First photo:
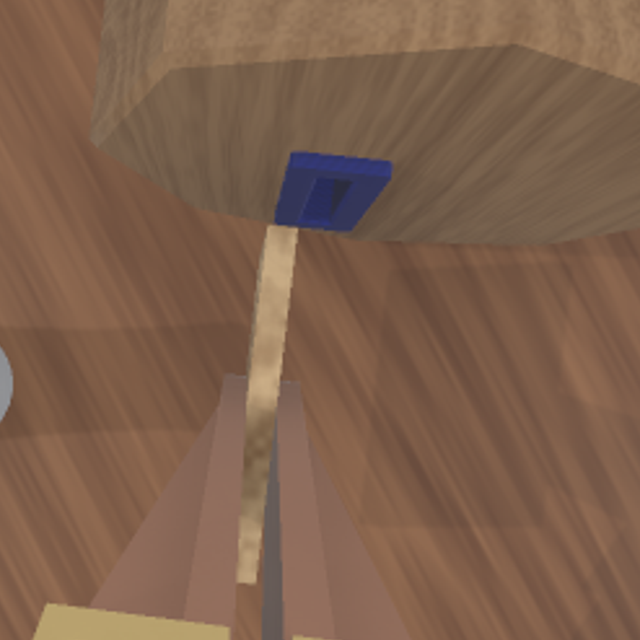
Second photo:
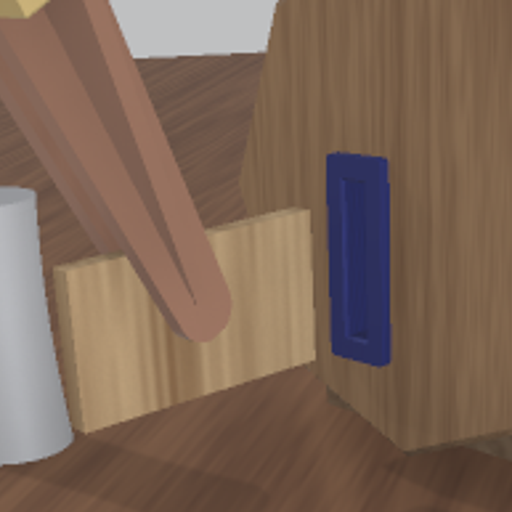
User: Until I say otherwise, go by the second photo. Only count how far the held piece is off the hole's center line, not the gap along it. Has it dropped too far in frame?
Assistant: Yes

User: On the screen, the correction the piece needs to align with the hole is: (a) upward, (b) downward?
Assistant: (a) upward

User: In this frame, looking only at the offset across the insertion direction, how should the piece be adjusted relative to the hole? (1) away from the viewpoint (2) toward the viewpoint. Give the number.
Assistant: 2
